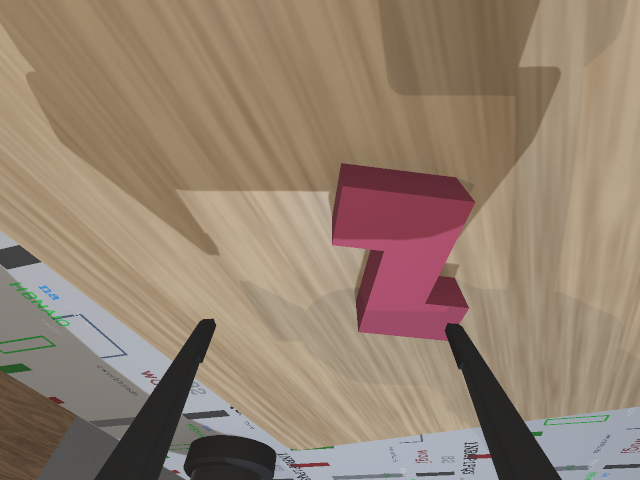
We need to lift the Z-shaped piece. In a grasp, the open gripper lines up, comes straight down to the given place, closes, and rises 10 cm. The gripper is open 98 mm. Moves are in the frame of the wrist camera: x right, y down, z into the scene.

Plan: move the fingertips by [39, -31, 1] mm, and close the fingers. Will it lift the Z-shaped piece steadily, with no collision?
Yes

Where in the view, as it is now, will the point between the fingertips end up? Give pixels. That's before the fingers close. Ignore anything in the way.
[420, 251]

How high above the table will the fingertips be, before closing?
10 mm

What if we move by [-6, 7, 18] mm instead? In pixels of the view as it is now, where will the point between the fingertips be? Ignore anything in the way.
[315, 329]

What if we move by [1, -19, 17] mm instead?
[329, 275]
